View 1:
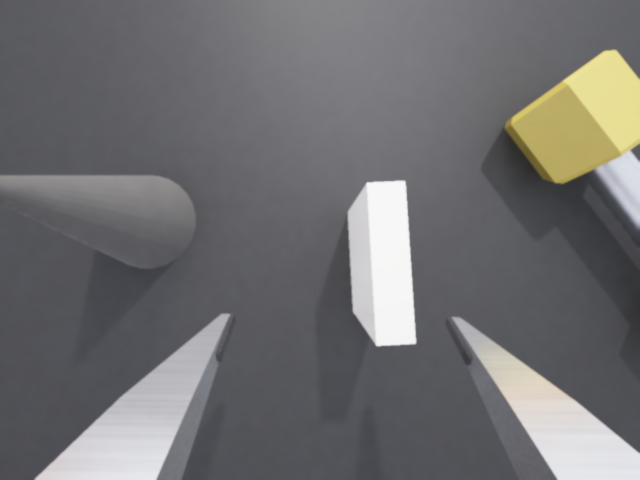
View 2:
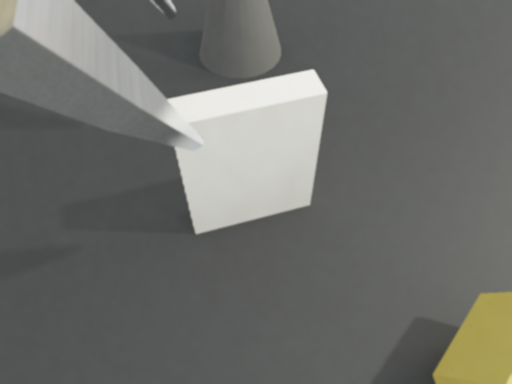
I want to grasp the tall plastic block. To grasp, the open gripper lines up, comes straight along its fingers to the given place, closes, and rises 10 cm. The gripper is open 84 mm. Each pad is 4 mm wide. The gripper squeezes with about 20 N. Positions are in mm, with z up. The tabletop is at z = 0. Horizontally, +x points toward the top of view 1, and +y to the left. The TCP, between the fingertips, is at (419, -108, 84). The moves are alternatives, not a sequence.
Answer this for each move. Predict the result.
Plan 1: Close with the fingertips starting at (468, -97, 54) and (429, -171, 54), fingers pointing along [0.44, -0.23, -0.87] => It's held firmly, and lifts cleanly.
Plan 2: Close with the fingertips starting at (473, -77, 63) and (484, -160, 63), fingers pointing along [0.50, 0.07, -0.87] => It's held firmly, and lifts cleanly.
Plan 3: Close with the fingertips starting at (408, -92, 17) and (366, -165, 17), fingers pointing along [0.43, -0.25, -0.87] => The fingers miss it, and close on air.
